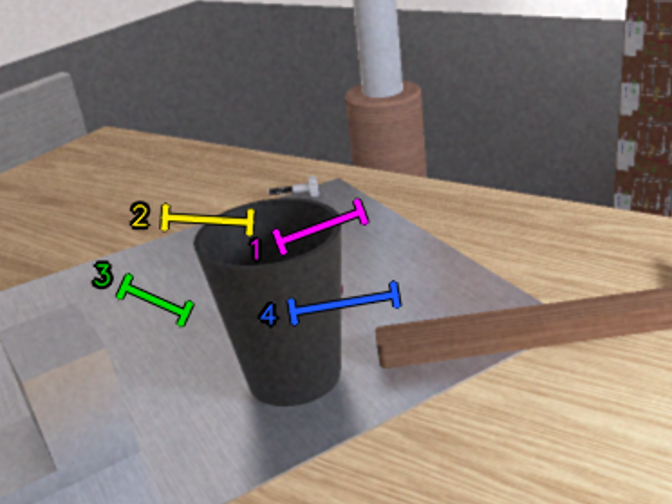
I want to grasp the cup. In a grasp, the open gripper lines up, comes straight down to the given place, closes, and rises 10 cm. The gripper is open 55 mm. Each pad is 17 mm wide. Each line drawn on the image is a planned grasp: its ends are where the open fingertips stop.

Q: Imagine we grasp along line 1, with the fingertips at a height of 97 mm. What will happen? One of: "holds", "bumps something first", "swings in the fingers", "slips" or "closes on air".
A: holds
